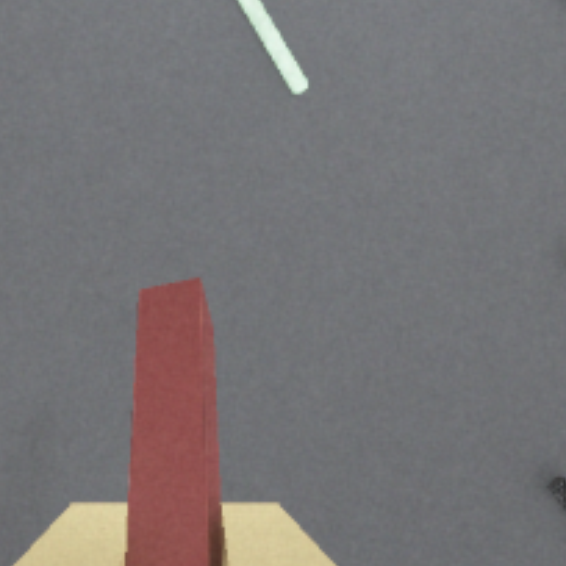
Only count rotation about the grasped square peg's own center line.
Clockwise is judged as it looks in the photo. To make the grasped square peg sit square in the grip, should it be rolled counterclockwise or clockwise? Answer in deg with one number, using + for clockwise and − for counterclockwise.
13

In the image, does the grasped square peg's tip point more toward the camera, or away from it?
Away

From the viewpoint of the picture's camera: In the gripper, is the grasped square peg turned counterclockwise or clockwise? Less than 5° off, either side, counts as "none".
Counterclockwise
